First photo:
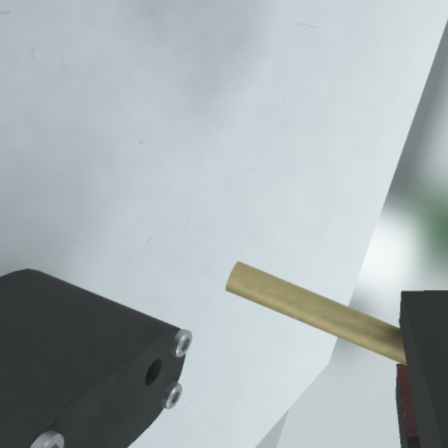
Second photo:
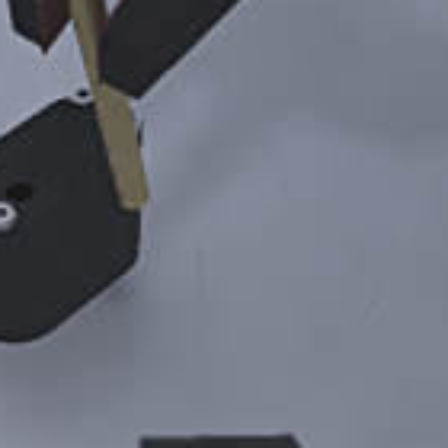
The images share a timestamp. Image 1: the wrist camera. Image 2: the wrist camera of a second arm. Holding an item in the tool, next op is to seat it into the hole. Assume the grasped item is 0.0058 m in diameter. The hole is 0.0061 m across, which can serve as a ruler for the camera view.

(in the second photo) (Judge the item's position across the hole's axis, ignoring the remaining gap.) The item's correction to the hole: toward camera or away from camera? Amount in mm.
Away from camera, 19.1 mm.
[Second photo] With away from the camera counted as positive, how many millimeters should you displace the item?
19.1 mm
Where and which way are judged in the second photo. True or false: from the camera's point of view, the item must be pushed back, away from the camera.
True
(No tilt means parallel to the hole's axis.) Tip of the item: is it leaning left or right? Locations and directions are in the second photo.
Right.
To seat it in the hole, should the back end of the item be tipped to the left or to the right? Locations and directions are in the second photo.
right
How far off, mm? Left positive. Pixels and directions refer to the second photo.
-23.0 mm
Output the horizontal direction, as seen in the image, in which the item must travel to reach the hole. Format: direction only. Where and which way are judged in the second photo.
left
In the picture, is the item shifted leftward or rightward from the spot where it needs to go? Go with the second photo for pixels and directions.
It's shifted rightward.
